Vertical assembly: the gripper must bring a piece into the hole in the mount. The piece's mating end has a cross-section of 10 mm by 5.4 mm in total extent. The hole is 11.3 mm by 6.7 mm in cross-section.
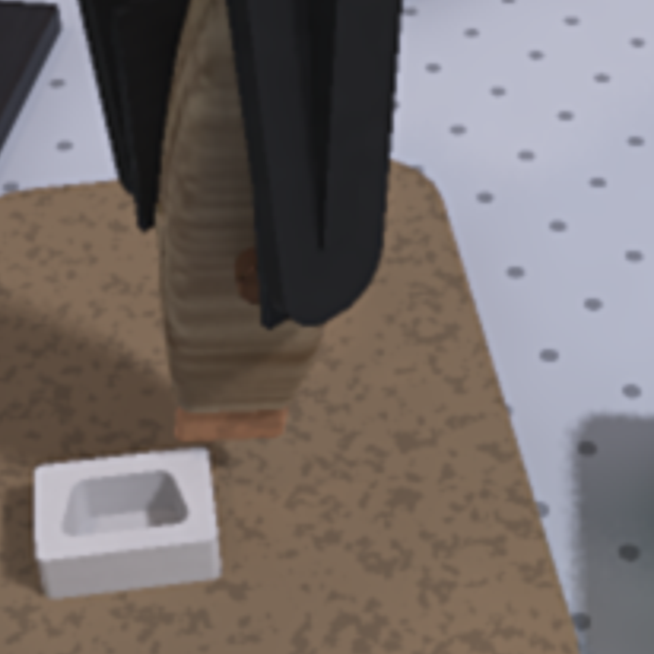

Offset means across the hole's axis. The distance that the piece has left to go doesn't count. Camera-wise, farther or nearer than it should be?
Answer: Farther
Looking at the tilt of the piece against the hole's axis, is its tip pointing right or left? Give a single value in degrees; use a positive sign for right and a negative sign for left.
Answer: -8
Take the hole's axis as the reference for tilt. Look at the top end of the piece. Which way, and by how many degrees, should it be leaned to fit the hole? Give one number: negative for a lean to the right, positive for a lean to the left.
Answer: +8°
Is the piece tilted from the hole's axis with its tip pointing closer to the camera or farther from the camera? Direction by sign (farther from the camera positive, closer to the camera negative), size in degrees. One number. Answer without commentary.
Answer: 4
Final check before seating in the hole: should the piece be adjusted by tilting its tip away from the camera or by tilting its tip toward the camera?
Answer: It should be adjusted by tilting its tip 4° toward the camera.
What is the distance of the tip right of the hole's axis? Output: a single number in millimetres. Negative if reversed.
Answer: 10.0
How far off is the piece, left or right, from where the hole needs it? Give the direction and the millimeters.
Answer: 10.0 mm right
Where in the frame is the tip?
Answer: (226, 418)
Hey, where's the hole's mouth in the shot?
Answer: (124, 502)
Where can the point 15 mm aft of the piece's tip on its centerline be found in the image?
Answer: (242, 301)
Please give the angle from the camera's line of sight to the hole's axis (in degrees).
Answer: 42
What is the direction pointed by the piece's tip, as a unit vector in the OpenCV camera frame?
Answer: [-0.13, 0.69, 0.71]
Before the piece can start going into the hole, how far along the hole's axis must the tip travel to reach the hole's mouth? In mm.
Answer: 2.5 mm
